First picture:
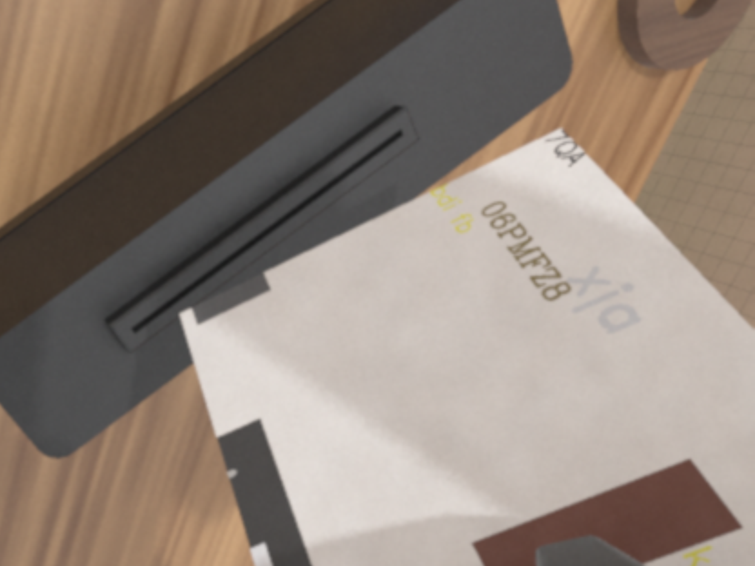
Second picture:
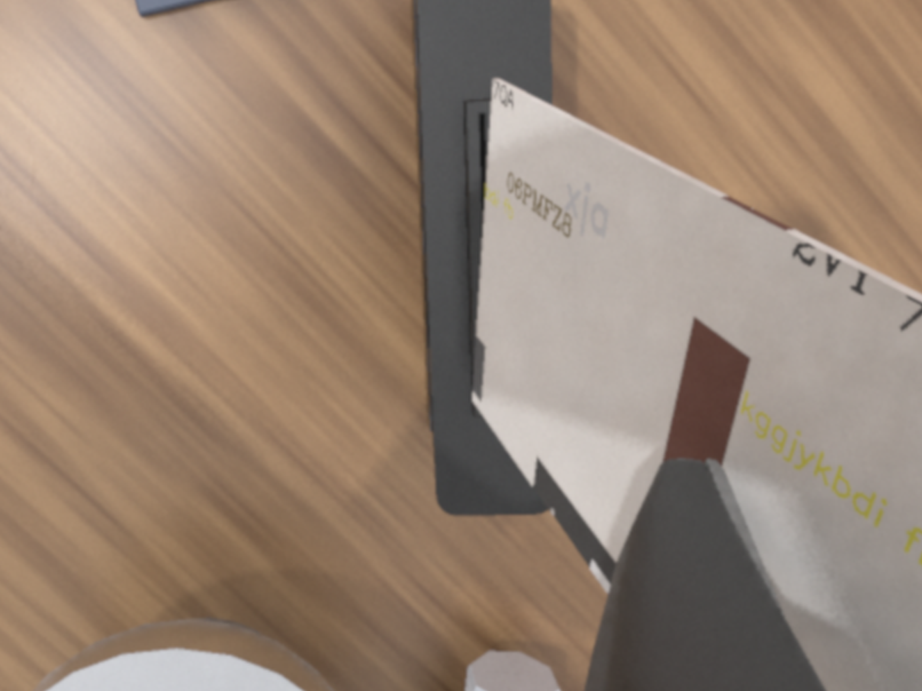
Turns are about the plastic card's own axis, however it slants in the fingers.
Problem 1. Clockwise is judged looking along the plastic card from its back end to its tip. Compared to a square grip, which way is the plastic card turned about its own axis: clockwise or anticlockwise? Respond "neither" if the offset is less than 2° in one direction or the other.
anticlockwise
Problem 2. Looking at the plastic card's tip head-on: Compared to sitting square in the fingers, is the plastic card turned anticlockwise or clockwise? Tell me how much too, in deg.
clockwise, 5.4°
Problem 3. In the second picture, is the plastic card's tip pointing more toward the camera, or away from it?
away
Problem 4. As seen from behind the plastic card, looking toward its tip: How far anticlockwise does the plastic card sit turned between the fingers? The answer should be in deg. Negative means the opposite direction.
5.4
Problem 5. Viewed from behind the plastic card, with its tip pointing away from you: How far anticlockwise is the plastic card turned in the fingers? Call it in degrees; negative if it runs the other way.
5.4
